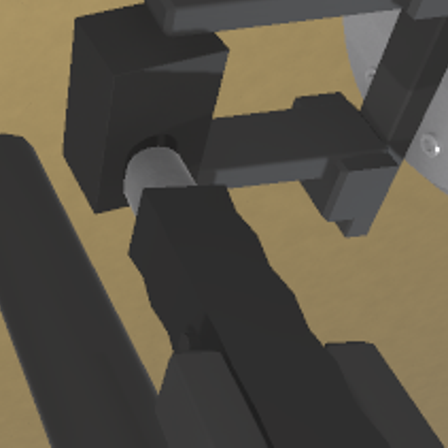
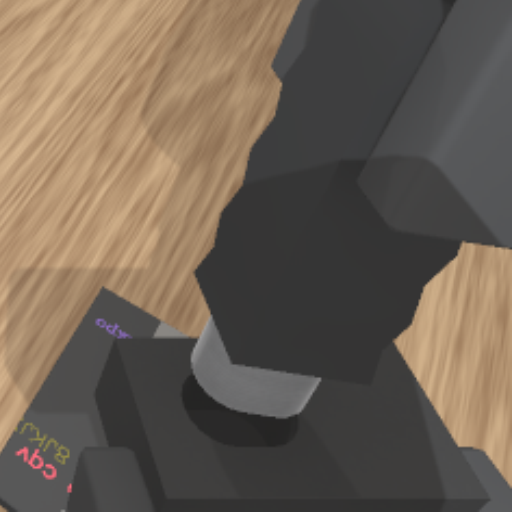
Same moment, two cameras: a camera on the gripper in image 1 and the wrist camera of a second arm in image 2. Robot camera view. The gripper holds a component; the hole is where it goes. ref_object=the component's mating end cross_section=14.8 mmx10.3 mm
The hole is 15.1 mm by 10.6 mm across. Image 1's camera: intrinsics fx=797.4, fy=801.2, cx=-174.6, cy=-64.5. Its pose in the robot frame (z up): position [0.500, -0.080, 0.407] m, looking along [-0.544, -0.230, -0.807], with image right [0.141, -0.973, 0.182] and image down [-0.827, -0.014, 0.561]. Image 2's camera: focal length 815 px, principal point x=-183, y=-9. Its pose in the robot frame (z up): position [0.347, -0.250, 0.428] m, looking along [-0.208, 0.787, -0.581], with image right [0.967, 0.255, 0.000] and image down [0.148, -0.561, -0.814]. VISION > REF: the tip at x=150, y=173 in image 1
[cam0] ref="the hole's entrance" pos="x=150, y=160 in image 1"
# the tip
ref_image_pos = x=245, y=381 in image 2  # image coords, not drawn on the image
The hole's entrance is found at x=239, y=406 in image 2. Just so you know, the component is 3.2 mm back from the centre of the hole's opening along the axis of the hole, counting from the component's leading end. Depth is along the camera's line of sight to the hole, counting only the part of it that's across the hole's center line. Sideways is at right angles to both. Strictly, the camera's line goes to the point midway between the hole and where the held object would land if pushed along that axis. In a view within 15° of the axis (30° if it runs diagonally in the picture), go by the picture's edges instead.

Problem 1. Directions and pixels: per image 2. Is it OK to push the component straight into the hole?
No. Tilt the component's rear end 10.1° to the near side, pivoting on its tip. Turn it 5.7° counterclockwise, as seen from its rear end. Shift the component 0.8 mm right and 1.7 mm to the near side. Then guide it straight in.
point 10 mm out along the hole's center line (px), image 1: x=177, y=202
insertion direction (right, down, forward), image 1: [-0.18, -0.56, 0.81]
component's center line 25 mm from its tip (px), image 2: x=319, y=247
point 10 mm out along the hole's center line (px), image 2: x=262, y=366
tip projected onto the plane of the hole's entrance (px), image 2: x=238, y=394
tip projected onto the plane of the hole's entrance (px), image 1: x=142, y=160
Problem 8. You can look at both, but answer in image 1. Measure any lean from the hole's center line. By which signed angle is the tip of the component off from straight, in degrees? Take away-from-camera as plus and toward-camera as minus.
+9.3°
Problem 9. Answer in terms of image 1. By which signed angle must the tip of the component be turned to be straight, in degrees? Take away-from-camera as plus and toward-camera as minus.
-9.3°
